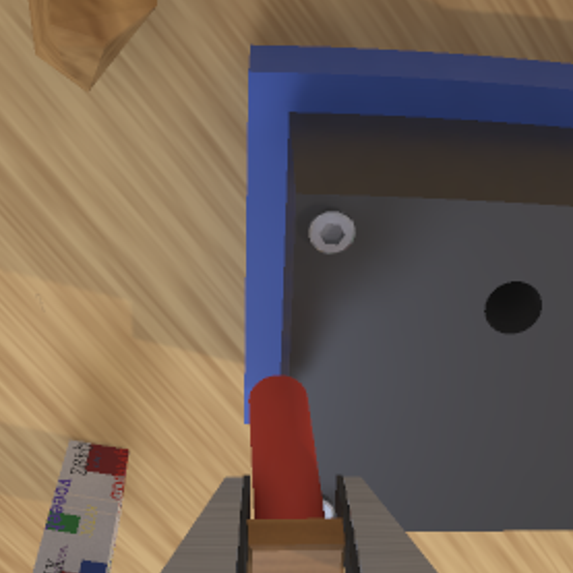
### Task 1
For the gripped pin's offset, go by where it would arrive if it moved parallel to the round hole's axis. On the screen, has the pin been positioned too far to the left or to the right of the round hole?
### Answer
It has been positioned too far to the left.

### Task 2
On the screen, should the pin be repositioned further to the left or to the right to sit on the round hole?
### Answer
It should be repositioned further to the right.

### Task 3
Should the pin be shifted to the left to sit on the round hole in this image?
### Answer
No

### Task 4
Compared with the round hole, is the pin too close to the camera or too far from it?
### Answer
Too far

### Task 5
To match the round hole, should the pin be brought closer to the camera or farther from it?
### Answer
Closer

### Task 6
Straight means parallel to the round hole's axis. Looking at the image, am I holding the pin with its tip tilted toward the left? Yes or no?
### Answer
Yes

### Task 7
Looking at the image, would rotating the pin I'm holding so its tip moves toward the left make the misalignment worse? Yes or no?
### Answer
Yes
